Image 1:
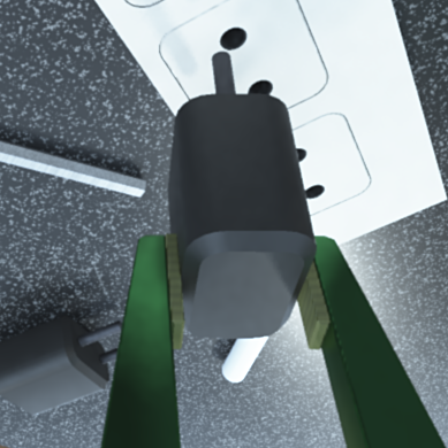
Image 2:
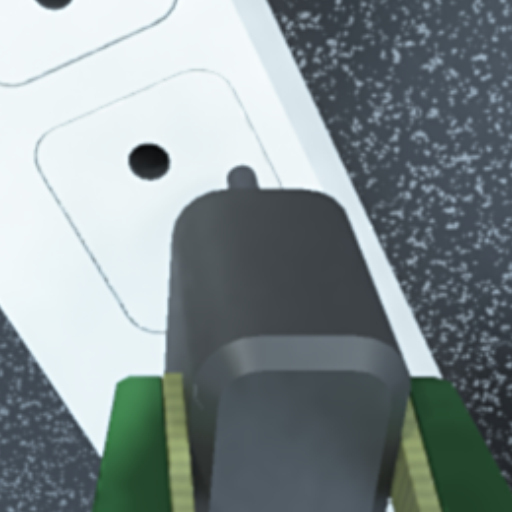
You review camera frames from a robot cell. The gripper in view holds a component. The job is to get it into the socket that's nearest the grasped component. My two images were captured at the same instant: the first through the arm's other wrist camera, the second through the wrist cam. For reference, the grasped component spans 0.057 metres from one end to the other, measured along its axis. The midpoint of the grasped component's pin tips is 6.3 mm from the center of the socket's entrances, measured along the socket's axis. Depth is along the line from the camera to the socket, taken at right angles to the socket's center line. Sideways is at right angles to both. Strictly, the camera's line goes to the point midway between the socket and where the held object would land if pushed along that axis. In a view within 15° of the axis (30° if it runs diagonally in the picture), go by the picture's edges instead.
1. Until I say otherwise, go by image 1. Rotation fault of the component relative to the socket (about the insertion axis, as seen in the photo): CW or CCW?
CW
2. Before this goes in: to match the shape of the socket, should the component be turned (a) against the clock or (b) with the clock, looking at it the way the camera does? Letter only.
a
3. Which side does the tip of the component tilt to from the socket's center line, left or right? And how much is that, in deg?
right, 9°
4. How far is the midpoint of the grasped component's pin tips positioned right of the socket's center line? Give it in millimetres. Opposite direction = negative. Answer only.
-8.8
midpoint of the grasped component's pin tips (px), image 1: (215, 88)
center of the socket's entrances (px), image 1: (247, 65)
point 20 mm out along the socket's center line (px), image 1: (271, 120)
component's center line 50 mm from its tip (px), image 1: (238, 265)
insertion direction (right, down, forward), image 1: [-0.15, -0.76, 0.64]
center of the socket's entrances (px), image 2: (176, 211)
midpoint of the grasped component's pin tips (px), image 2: (235, 234)
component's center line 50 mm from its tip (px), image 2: (283, 445)
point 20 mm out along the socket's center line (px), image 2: (164, 283)
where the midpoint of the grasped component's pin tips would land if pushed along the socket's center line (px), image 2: (237, 212)
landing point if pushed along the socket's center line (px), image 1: (209, 71)
